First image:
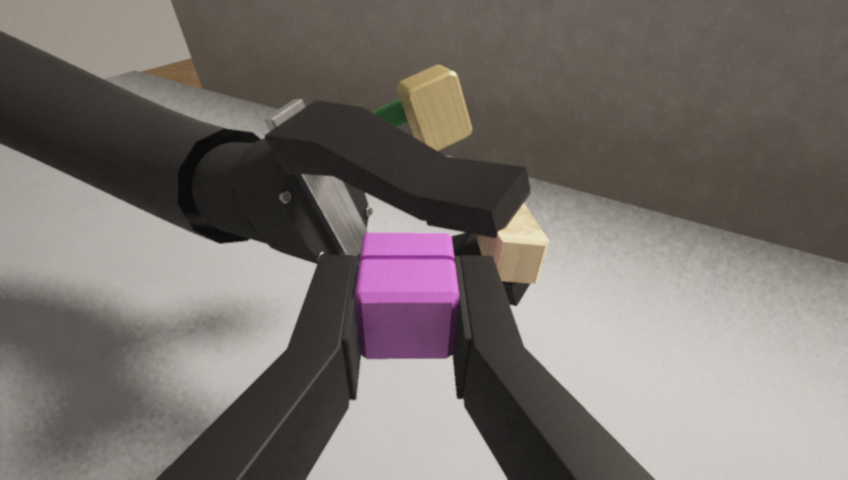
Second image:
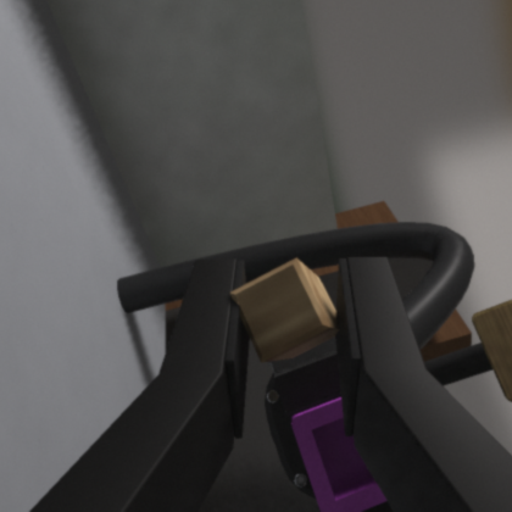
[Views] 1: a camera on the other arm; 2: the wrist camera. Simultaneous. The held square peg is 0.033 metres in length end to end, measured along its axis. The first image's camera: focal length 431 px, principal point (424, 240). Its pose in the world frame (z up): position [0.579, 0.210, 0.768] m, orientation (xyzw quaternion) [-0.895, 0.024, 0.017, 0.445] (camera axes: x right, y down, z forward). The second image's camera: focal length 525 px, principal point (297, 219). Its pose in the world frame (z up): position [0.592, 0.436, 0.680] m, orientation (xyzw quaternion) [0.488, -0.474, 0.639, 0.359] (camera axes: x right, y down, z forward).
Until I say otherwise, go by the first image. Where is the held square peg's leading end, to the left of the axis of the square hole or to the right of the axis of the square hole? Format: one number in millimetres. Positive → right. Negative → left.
32
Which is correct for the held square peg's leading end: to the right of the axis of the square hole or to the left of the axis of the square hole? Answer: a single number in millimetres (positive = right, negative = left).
32
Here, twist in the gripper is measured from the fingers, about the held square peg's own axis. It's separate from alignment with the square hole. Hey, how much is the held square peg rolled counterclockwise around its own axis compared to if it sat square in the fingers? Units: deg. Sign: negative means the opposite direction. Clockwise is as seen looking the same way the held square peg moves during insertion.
25.2
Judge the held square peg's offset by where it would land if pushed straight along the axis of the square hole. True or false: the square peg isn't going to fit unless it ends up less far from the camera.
True
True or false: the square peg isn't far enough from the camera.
False
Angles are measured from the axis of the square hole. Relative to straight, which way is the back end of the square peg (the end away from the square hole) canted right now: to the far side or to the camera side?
Far side
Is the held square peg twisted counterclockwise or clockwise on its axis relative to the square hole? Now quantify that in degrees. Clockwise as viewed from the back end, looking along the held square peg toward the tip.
counterclockwise, 5.8 degrees
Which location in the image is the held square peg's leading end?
(519, 262)
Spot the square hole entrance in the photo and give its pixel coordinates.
(407, 266)
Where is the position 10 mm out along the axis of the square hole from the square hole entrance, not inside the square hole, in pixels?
(407, 244)
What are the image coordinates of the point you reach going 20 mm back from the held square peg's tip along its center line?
(505, 233)
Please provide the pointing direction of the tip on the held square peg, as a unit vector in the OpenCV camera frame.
[0.04, 0.44, -0.90]
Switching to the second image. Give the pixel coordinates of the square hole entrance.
(355, 451)
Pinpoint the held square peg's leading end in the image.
(306, 317)
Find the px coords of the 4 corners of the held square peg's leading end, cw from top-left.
(273, 306), (317, 283), (340, 329), (295, 352)
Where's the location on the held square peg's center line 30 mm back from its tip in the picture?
(281, 310)
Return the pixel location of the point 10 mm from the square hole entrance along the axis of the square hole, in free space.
(360, 457)
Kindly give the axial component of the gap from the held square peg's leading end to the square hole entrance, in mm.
2 mm
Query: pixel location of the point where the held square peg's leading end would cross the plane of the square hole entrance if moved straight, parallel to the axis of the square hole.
(306, 318)
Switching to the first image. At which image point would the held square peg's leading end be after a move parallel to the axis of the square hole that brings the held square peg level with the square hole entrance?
(521, 266)
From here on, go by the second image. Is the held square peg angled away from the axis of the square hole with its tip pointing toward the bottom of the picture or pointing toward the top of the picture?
up
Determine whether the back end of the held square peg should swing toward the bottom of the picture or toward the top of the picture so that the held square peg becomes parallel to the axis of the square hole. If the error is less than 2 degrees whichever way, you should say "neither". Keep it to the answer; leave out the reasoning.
up
